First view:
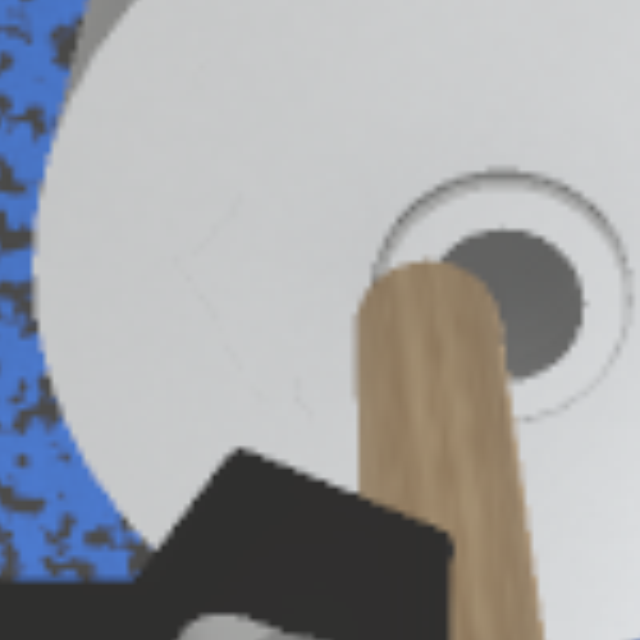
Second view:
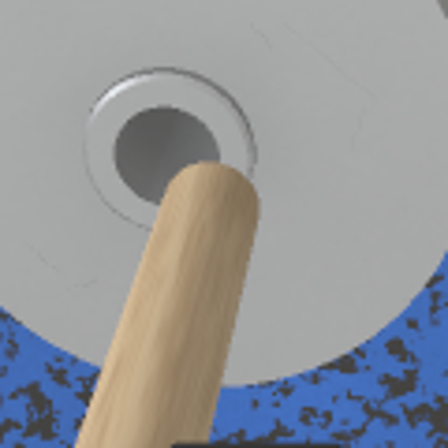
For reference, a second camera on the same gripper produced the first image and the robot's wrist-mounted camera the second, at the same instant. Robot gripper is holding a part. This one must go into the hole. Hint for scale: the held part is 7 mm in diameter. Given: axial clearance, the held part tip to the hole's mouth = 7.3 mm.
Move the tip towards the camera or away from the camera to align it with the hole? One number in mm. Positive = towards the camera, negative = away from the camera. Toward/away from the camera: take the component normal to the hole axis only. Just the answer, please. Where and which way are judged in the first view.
-2.3
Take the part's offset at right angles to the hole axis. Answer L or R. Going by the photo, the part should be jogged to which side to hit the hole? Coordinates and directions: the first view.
R
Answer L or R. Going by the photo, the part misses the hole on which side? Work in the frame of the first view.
L
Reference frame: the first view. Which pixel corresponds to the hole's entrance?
(503, 306)
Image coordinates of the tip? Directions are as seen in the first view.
(427, 322)
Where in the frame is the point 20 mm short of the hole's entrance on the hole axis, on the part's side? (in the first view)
(526, 464)
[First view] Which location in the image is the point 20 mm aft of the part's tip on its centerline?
(441, 491)
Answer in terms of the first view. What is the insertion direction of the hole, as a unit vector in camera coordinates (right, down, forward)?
[-0.11, -0.49, 0.86]
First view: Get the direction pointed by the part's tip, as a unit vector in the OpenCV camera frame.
[-0.11, -0.49, 0.86]
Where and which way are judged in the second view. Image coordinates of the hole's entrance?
(167, 157)
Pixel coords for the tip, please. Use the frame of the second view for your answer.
(213, 201)
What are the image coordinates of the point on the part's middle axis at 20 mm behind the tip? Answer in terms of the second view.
(174, 337)
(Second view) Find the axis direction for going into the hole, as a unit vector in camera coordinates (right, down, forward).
[0.08, -0.51, 0.86]
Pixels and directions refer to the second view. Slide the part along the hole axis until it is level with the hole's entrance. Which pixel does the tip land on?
(225, 161)
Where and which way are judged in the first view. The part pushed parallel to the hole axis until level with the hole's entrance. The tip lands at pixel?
(423, 270)
